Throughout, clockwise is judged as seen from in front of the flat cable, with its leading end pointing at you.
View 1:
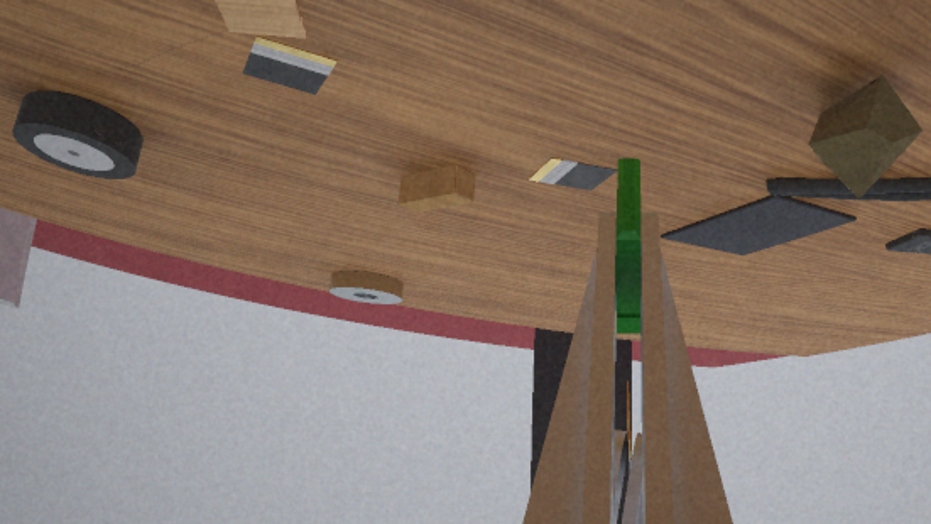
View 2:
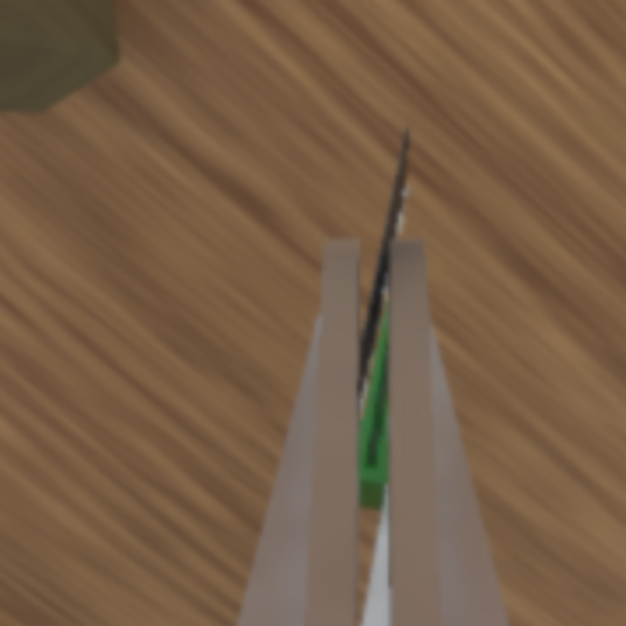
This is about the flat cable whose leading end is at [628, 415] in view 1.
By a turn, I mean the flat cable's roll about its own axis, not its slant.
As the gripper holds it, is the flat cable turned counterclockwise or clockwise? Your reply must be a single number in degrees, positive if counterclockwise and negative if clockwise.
+11.4
